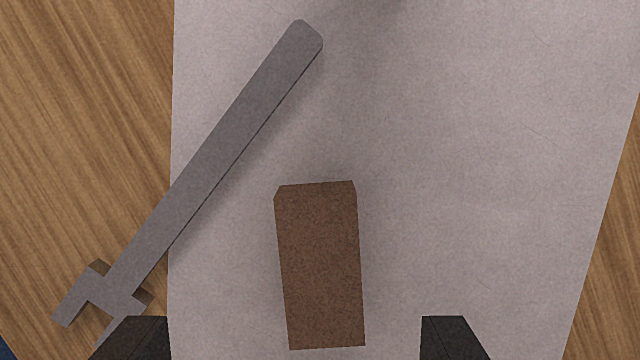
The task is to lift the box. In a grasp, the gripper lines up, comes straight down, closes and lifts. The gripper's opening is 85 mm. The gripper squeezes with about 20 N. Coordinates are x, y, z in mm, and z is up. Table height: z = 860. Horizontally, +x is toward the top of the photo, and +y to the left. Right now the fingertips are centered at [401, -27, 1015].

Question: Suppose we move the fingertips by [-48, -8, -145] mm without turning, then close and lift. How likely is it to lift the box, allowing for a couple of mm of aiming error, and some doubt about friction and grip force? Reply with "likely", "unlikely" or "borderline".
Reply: likely

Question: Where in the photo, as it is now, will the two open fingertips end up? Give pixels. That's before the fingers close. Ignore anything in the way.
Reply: [264, 274] and [377, 274]

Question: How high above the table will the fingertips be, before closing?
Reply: 10 mm

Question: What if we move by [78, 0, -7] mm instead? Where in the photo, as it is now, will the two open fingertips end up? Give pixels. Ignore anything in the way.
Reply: [158, 109] and [428, 108]

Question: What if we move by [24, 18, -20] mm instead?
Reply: [139, 252] and [363, 252]
